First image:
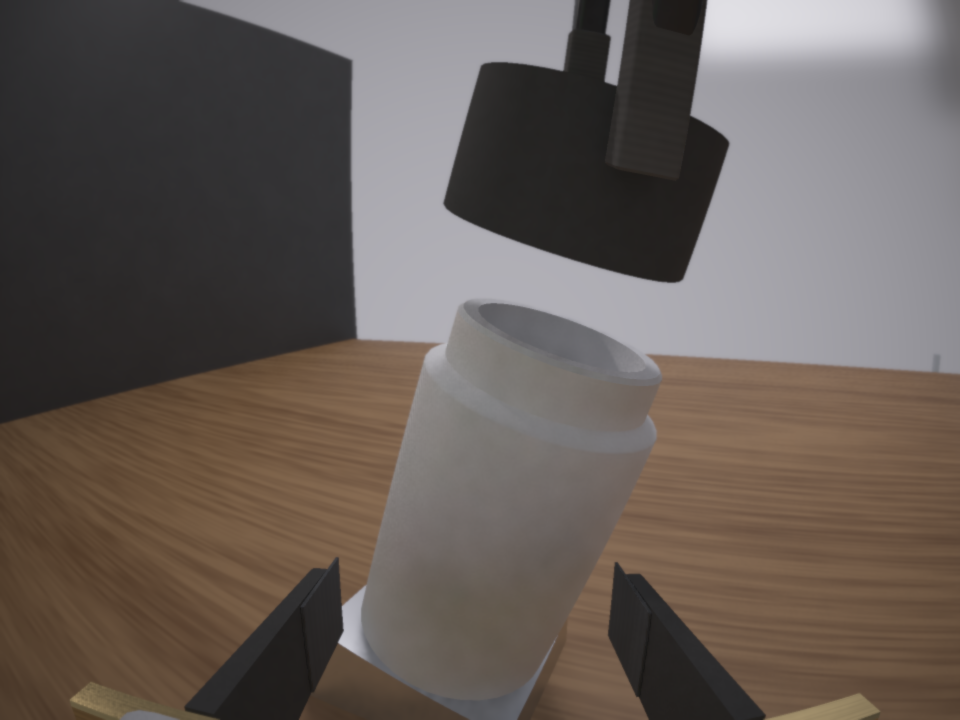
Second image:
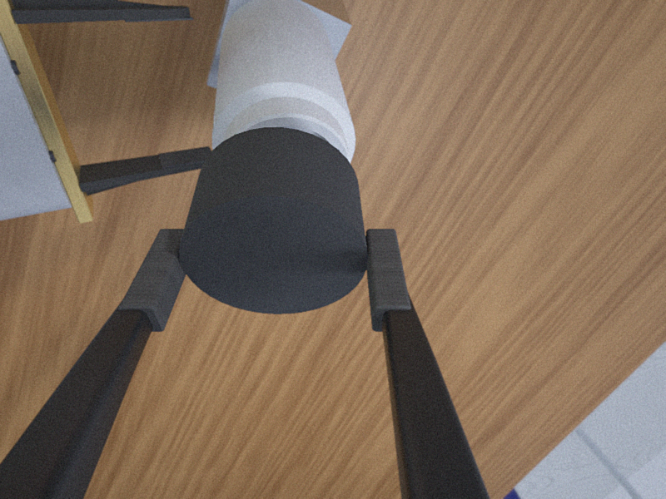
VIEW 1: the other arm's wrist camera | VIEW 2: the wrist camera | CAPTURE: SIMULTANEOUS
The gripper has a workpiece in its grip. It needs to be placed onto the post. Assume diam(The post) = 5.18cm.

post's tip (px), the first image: (563, 334)
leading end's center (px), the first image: (564, 236)
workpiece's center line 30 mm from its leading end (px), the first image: (603, 109)
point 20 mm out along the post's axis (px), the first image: (590, 255)
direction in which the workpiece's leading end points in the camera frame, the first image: [-0.26, 0.88, 0.38]
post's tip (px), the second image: (287, 171)
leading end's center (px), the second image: (280, 196)
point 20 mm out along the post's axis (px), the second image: (290, 206)
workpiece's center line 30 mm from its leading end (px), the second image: (276, 262)
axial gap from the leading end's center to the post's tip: 22.5 mm
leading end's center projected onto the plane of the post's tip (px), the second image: (277, 156)
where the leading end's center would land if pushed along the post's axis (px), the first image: (533, 329)

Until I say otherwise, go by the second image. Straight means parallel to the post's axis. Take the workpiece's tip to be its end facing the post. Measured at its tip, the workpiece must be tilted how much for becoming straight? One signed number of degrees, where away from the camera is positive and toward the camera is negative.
-1.8°

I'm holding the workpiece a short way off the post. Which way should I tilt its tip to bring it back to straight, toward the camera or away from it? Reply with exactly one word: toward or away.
toward

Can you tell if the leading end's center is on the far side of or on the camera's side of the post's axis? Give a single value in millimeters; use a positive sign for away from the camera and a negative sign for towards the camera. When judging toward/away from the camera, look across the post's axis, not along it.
-7.9

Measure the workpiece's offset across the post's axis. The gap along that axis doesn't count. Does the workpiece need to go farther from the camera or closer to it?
Farther from the camera, by 7.9 mm.

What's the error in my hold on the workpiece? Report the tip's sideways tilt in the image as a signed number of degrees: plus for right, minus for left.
5.2°

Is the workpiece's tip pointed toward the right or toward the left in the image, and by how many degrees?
Toward the right, 5.2°

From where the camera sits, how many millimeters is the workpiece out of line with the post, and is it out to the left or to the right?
3.4 mm, to the left

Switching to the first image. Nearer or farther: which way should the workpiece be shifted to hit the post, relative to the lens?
Farther

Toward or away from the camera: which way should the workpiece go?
Away from the camera

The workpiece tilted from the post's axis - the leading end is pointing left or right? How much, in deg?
right, 0.6°

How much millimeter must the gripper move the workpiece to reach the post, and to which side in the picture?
6.9 mm to the right

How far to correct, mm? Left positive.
-6.9 mm
